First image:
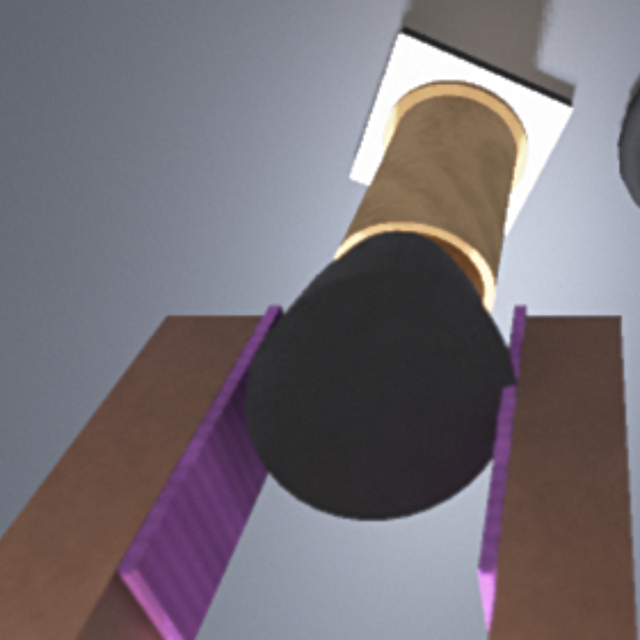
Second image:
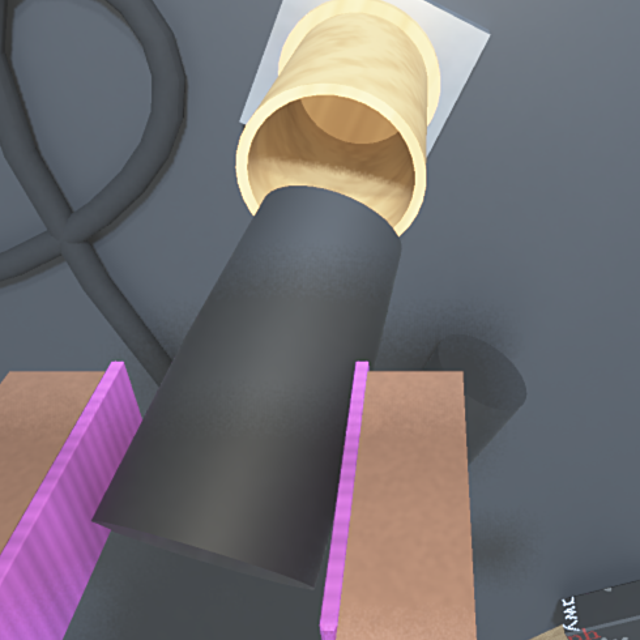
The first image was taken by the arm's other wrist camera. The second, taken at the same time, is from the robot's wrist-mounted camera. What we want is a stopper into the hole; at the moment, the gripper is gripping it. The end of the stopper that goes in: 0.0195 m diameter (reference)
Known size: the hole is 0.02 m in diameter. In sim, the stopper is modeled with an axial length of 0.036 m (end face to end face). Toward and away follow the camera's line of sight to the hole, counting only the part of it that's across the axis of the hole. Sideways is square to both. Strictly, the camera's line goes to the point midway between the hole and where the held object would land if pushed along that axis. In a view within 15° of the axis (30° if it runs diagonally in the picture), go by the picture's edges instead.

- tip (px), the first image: (396, 294)
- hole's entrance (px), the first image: (413, 287)
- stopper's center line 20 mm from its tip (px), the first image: (392, 339)
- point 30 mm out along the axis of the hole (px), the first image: (354, 479)
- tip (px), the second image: (331, 231)
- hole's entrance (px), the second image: (331, 176)
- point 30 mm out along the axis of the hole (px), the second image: (286, 326)
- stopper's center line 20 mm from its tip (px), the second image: (268, 392)
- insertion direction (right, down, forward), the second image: [0.00, -0.53, 0.85]
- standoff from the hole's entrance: 6.0 mm
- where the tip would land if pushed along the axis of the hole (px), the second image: (337, 207)
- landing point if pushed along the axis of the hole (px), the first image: (406, 264)
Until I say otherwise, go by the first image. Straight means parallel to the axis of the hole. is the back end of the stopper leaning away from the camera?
no
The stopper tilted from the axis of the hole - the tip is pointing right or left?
left
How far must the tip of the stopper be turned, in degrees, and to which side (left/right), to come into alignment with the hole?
3.4 degrees, right
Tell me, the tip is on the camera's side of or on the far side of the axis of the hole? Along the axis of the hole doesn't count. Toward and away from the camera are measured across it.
camera's side
